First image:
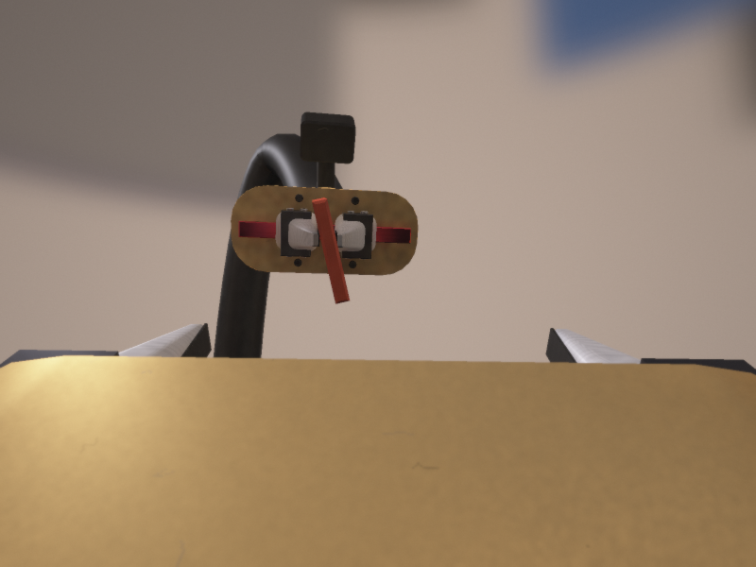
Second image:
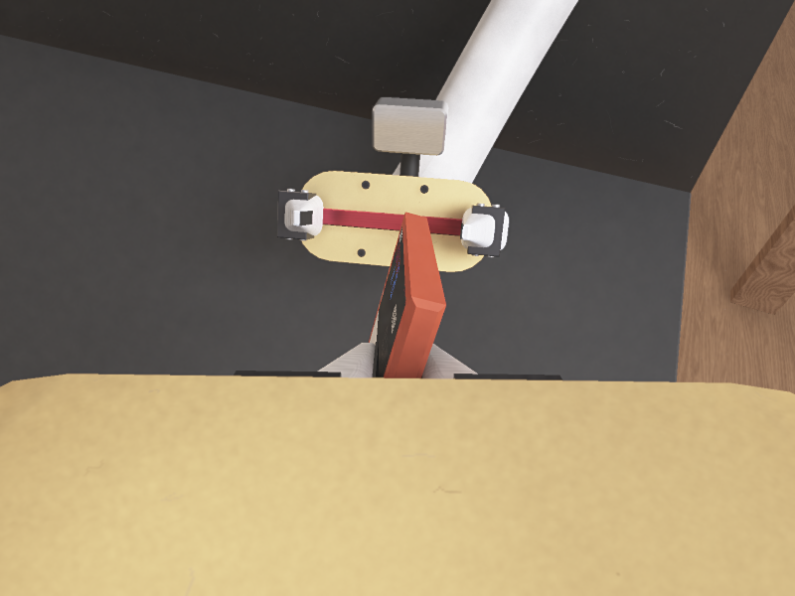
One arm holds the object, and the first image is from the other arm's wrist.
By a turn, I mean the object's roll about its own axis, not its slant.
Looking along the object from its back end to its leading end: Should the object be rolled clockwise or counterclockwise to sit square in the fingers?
Counterclockwise
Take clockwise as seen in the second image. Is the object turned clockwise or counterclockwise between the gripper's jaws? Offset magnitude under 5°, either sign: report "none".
Clockwise
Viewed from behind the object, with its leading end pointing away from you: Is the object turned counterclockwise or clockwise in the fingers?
Clockwise
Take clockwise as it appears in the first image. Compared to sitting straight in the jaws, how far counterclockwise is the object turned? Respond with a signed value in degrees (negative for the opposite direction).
14.6
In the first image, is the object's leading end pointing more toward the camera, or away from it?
Toward
